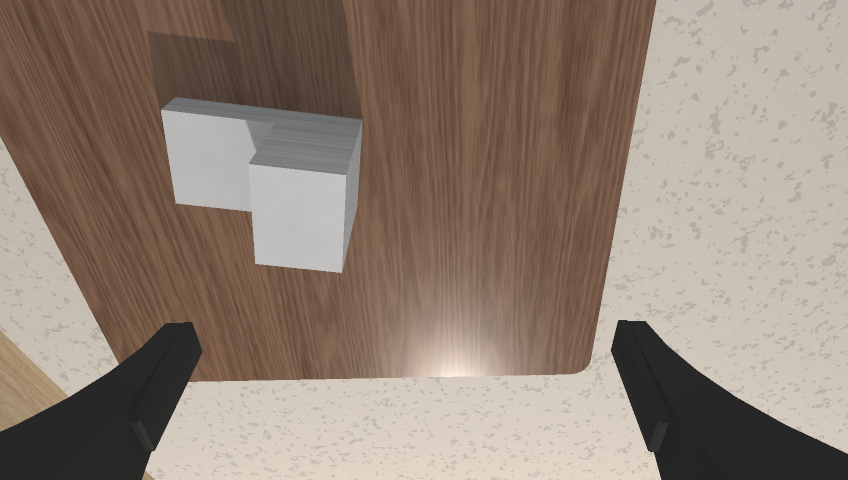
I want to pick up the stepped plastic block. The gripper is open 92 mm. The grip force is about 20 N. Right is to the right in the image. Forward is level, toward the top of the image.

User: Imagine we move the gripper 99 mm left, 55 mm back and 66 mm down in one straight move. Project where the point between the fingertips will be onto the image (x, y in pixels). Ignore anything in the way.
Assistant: (155, 315)

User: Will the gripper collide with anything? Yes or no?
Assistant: No

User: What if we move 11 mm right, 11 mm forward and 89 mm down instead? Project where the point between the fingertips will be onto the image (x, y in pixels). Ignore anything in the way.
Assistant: (445, 130)

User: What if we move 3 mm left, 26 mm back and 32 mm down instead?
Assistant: (402, 323)
